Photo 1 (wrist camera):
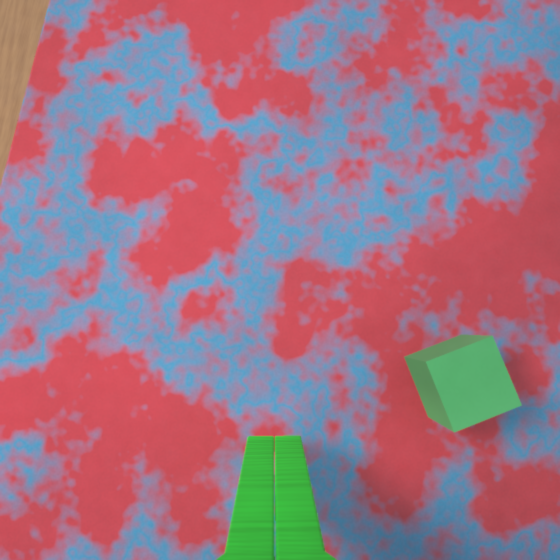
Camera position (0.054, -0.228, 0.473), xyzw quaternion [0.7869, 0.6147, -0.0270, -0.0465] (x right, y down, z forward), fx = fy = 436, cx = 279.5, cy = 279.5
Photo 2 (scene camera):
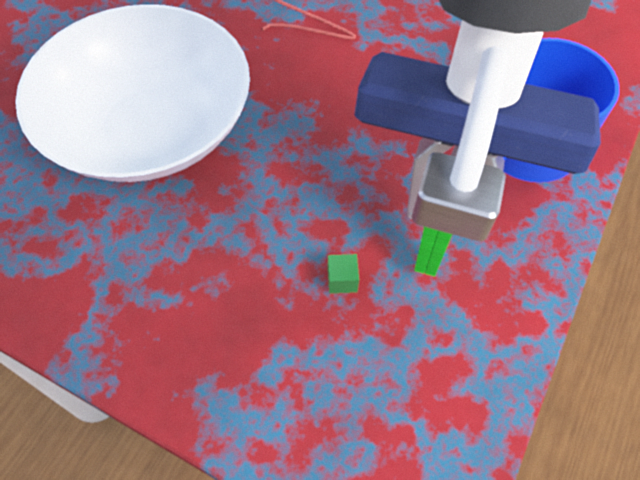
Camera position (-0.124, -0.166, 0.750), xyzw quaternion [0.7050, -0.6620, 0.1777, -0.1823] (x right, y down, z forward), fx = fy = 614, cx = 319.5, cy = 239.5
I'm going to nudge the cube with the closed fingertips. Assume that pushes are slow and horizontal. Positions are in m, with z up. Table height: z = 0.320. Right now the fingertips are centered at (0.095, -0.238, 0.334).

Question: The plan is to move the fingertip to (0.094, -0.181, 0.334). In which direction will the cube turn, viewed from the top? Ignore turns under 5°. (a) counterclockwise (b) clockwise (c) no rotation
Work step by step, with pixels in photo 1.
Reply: The push goes from (274, 467) to (450, 417).
In photo 1, it goes mostly right.
The center of mass is at (458, 379). Projected to the push's height, it's at (462, 380).
The push's line passes below the center of mass.
Pushing right, below the center of mass, turns it counterclockwise.
Answer: a

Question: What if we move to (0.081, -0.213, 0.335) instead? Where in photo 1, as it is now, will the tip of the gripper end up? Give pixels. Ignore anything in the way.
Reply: (341, 401)
